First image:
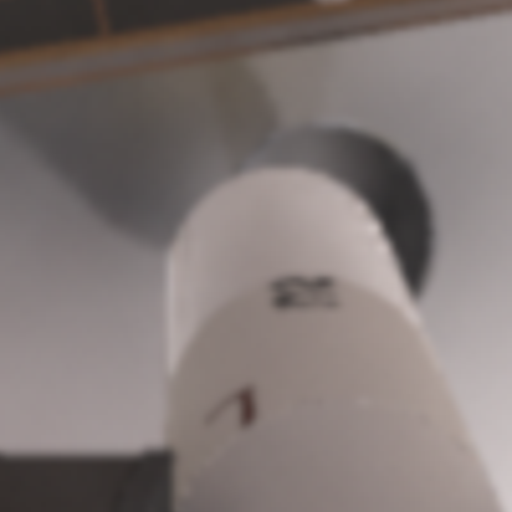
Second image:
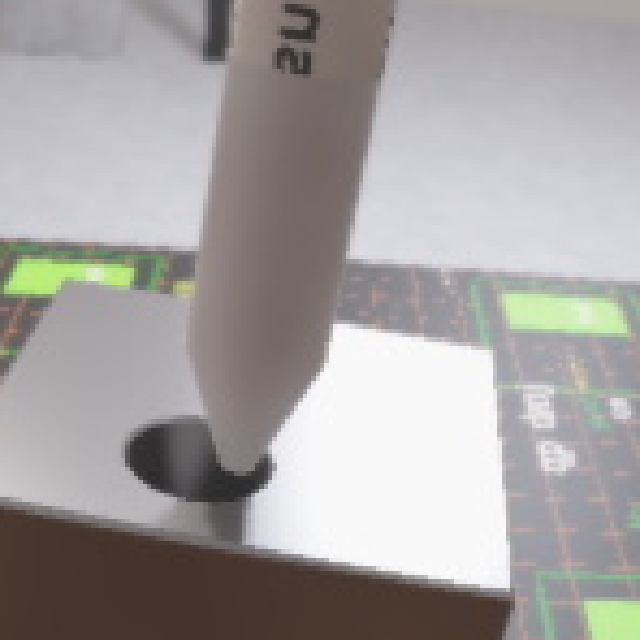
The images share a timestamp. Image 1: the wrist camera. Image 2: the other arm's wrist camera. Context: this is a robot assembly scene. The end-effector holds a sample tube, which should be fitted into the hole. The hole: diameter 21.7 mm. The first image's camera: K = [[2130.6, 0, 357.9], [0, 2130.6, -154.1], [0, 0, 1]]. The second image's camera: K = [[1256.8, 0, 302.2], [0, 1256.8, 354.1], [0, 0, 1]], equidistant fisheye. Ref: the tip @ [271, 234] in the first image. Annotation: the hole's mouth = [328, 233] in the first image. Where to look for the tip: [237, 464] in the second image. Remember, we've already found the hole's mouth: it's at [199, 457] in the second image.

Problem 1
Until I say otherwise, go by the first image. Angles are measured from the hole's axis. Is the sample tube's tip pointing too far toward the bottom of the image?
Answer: No
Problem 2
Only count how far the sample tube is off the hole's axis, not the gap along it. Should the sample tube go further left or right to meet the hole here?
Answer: right
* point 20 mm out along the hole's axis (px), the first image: [340, 257]
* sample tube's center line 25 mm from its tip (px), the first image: [283, 296]
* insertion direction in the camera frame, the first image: [-0.07, 0.07, 1.00]
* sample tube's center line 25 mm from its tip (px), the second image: [263, 307]
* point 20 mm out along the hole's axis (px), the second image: [215, 338]
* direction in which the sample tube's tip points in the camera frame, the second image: [-0.17, 0.91, 0.37]
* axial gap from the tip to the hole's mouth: 0 mm
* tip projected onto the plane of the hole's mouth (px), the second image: [236, 467]
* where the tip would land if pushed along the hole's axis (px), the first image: [270, 233]
